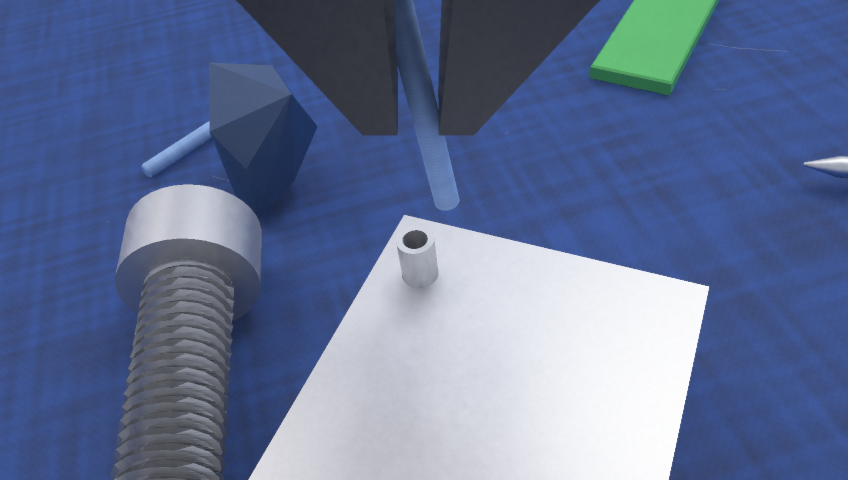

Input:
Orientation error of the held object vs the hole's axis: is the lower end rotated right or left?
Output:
right

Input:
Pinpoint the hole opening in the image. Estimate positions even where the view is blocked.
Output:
(415, 239)

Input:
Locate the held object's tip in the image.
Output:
(447, 203)

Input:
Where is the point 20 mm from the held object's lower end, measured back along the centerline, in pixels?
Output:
(425, 116)

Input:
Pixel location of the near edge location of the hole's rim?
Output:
(416, 248)

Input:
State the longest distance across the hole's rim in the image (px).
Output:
25

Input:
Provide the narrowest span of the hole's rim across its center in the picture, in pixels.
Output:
18

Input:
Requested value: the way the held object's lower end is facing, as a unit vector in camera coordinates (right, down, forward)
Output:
[0.20, 0.67, 0.71]

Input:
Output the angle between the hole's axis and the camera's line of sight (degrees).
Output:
43

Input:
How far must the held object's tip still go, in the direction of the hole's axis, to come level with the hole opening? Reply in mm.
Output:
8.1 mm

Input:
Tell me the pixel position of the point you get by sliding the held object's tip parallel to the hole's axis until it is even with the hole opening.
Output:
(450, 234)

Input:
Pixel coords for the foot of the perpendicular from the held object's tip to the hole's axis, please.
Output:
(410, 209)
